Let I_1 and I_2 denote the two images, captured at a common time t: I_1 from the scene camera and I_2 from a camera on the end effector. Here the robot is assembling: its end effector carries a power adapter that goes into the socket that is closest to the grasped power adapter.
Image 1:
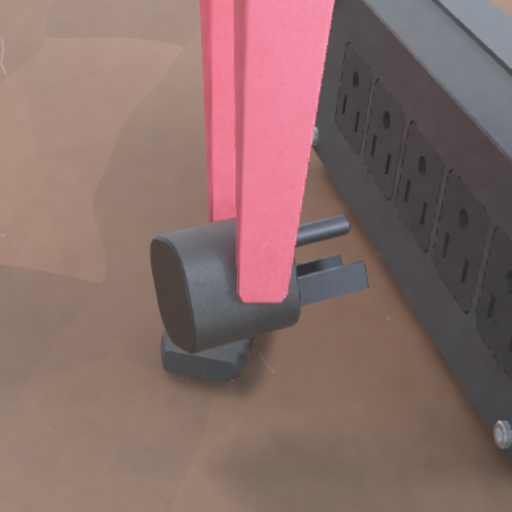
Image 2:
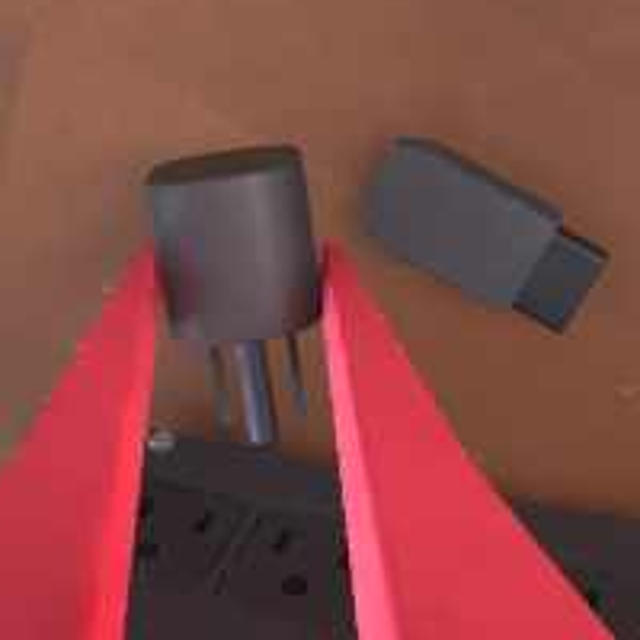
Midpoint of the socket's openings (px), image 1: (458, 240)
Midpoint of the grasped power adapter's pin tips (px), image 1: (350, 248)
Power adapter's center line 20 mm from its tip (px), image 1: (272, 268)
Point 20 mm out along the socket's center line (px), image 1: (382, 243)
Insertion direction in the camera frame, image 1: [0.95, -0.02, 0.30]
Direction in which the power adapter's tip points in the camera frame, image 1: [0.89, -0.21, 0.39]
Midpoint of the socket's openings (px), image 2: (306, 565)
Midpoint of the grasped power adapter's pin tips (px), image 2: (265, 426)
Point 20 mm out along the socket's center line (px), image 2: (307, 477)
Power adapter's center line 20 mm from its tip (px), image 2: (246, 311)
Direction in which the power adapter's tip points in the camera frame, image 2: [0.15, 0.95, 0.25]
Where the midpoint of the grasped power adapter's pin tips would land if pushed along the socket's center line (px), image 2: (268, 566)
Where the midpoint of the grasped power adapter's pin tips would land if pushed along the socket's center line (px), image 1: (470, 245)

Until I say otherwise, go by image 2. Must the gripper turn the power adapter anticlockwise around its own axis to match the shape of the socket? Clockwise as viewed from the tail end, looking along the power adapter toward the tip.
No

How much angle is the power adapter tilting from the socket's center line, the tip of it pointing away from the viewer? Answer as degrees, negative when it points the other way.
-10

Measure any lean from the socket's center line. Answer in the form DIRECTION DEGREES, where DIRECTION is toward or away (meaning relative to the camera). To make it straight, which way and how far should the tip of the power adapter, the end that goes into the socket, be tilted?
away 10
